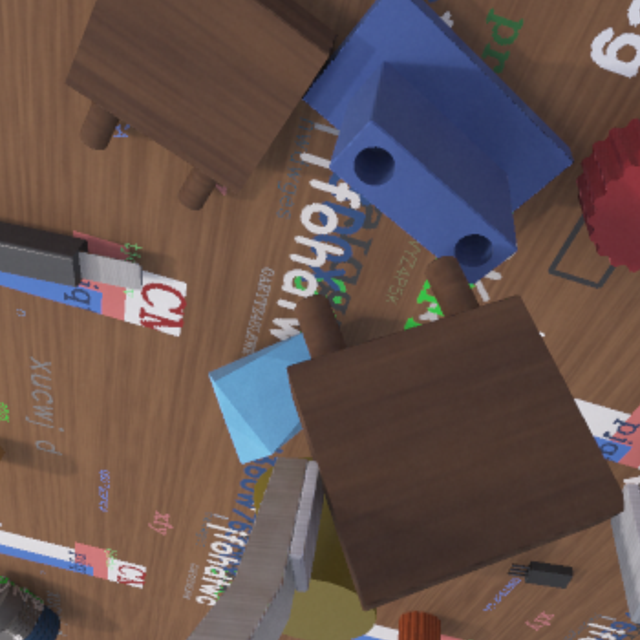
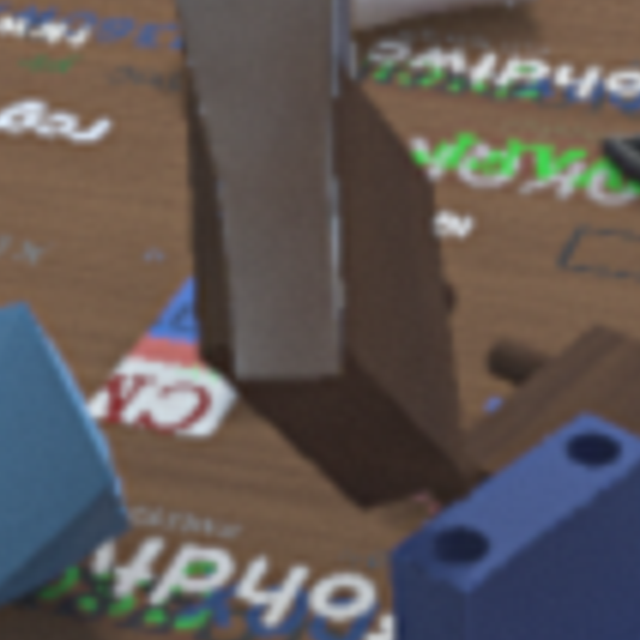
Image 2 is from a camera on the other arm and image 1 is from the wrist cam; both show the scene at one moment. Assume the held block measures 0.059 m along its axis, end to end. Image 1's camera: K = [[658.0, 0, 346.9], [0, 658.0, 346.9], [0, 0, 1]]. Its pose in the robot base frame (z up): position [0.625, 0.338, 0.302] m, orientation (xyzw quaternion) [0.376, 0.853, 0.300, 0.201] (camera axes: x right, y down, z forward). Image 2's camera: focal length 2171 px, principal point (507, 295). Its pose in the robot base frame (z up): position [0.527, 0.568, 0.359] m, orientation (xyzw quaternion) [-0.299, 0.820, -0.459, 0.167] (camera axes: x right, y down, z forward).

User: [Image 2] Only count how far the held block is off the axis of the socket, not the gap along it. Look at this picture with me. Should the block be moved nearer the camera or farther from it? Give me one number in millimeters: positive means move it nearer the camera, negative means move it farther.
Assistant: +9 mm

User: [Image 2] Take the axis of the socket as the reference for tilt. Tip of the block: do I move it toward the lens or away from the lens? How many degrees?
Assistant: Toward the lens, 27.1°

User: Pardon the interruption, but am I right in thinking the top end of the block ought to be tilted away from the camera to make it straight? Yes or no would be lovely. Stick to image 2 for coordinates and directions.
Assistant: Yes

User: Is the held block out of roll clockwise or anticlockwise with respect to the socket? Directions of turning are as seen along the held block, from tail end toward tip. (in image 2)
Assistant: anticlockwise

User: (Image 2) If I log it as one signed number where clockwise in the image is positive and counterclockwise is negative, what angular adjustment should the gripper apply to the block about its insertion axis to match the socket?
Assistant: 41.9°

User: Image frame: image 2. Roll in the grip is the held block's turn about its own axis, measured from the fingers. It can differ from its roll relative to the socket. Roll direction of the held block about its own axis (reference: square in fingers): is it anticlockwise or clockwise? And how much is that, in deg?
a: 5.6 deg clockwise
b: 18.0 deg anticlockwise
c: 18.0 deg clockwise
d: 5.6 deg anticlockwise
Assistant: a

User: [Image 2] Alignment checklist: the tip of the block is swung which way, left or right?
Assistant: right

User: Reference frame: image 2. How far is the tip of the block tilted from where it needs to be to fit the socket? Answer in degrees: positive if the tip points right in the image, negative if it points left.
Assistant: +22.4°
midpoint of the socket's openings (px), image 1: (425, 210)
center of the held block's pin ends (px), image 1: (376, 283)
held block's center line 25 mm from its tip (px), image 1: (420, 389)
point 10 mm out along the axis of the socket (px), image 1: (424, 236)
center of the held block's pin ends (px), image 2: (445, 391)
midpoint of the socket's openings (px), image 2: (528, 496)
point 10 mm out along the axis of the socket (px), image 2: (528, 436)
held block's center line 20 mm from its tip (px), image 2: (383, 322)
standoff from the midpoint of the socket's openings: 11 mm
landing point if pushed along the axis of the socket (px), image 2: (446, 457)
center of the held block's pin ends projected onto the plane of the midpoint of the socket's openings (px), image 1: (380, 253)

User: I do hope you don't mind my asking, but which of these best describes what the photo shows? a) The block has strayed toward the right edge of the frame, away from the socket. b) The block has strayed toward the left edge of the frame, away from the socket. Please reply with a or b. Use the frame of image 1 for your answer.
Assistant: b

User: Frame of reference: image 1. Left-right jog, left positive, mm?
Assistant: -9 mm
